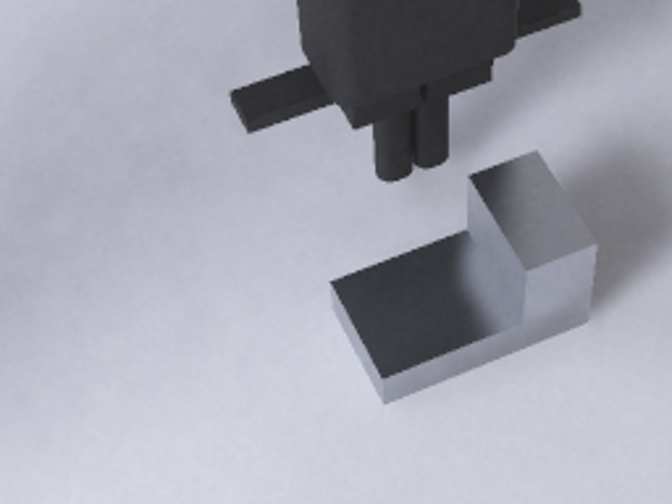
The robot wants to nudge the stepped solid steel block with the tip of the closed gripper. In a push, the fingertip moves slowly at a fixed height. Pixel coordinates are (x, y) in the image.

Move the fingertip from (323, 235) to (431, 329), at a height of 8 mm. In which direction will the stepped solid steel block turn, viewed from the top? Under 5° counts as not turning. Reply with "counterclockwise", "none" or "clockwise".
counterclockwise
